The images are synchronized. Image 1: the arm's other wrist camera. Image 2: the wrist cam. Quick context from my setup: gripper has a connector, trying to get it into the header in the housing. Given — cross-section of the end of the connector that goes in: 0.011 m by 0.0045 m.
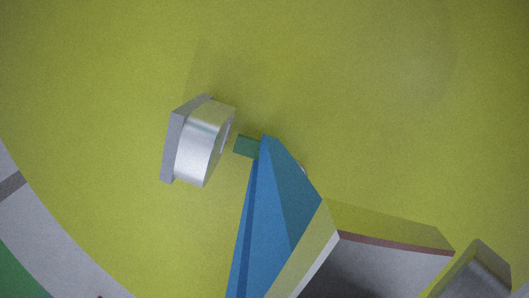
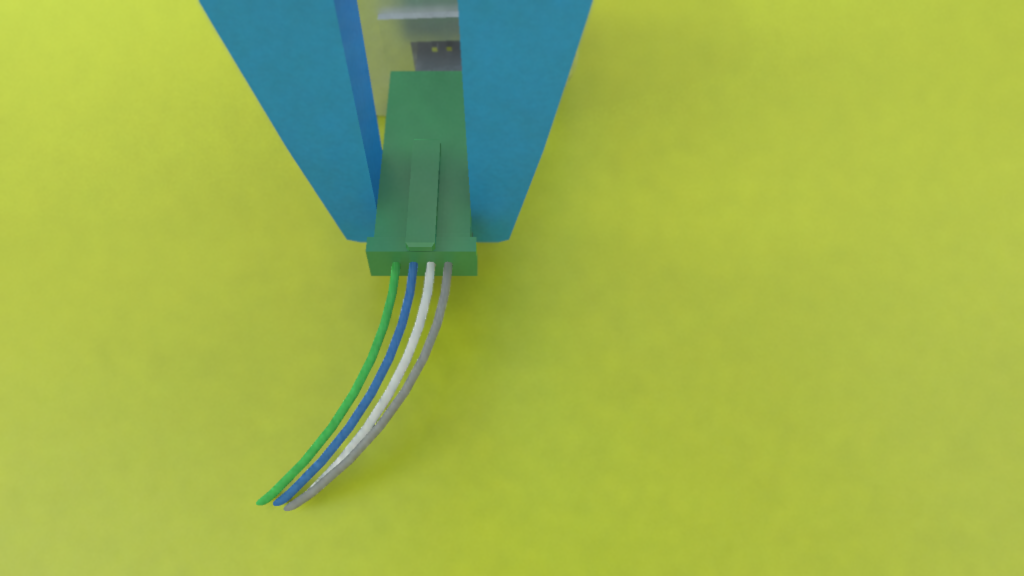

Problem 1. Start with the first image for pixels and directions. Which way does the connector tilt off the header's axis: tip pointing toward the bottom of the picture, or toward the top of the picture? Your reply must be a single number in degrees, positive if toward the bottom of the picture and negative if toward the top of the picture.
1

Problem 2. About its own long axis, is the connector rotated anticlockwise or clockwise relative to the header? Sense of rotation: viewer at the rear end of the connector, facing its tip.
Clockwise

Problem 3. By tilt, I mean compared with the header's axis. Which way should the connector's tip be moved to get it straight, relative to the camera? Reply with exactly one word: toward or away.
away

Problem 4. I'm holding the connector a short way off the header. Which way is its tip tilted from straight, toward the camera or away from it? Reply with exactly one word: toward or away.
toward

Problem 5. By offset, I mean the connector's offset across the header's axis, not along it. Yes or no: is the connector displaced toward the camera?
No

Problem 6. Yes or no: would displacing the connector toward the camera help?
Yes

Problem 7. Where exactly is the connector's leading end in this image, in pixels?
(235, 142)

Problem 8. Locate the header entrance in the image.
(228, 135)

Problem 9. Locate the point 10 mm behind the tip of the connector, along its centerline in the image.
(251, 147)

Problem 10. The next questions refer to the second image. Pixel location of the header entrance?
(455, 56)

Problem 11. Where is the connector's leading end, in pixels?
(434, 81)

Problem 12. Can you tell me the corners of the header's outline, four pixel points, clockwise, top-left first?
(410, 41), (498, 38), (500, 69), (415, 72)

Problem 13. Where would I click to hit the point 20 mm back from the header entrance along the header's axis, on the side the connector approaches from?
(449, 163)

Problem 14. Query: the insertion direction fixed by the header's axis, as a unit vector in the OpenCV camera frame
[0.01, -0.81, 0.59]

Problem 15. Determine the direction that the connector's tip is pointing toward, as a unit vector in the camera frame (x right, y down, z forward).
[0.00, -0.84, 0.55]

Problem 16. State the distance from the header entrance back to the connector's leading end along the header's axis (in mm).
5.5 mm

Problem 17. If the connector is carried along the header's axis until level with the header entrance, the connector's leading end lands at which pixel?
(436, 54)

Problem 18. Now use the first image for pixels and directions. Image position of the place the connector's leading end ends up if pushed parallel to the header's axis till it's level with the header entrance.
(226, 139)

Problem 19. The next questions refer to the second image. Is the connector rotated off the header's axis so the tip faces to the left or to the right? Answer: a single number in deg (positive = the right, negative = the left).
-1

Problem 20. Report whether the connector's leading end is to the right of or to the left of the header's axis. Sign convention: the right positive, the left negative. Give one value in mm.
-2.7

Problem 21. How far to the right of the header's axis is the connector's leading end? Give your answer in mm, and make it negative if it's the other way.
-2.7
